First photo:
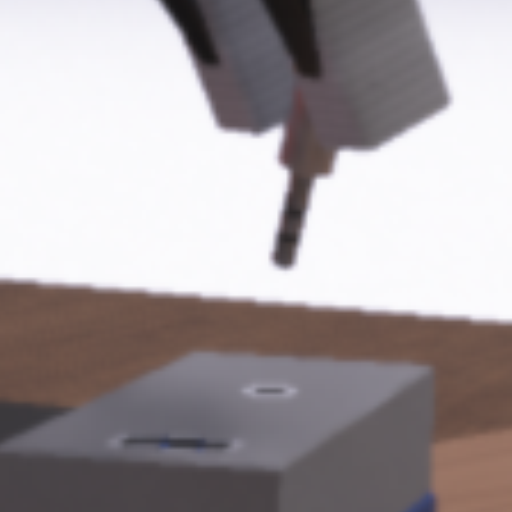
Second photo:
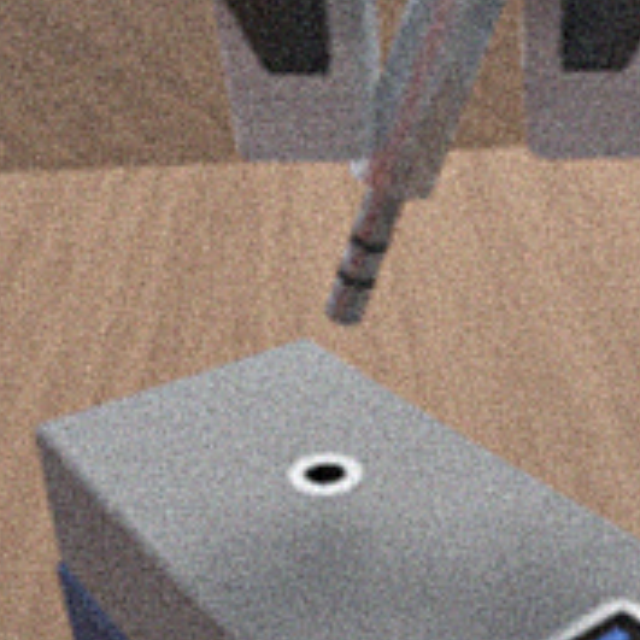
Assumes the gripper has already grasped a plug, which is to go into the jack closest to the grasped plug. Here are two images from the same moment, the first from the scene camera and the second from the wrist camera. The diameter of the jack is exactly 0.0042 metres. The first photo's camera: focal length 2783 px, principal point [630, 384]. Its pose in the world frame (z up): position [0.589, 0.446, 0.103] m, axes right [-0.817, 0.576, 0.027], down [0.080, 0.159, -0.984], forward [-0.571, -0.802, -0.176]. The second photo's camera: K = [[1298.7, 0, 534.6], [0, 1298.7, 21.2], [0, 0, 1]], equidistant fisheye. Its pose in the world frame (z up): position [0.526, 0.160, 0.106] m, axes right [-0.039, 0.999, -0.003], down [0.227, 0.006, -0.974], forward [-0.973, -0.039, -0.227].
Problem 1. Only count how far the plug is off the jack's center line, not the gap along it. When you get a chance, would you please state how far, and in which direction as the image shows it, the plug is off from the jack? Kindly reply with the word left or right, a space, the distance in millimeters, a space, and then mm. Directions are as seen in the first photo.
right 1.4 mm

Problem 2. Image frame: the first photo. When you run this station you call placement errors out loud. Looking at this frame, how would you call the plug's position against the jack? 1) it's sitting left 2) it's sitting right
2

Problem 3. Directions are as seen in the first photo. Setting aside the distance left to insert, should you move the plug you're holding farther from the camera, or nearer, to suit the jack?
Farther

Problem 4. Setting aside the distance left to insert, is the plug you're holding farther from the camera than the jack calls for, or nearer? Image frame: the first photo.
Nearer

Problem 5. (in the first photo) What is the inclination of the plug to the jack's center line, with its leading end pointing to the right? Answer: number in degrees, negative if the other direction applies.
-12

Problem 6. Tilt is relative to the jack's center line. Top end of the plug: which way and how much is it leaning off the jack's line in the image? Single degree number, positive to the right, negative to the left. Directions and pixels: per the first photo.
12°

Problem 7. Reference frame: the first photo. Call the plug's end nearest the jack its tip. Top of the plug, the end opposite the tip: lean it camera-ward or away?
Away

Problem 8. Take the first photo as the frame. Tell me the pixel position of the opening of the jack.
[269, 391]

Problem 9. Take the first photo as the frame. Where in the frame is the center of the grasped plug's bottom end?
[281, 266]

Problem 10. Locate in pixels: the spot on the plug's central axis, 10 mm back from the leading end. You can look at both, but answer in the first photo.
[298, 194]

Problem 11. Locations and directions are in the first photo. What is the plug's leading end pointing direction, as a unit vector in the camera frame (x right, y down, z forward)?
[-0.26, 0.87, 0.42]

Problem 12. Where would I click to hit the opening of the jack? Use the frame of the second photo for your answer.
[325, 474]

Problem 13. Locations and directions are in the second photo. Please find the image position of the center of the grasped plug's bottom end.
[341, 319]

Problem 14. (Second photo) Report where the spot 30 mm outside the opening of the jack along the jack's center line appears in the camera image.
[302, 175]

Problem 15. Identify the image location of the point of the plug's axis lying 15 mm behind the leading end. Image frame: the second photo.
[394, 170]

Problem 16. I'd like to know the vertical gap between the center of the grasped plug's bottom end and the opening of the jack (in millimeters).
16.3

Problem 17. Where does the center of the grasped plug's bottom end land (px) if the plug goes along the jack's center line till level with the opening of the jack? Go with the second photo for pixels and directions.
[352, 474]

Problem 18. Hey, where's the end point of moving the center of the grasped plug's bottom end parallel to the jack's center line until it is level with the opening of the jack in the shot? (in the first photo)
[281, 394]

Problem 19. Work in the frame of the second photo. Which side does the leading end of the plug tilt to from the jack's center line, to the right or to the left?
left

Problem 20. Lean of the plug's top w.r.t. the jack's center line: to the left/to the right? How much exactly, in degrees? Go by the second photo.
21° right
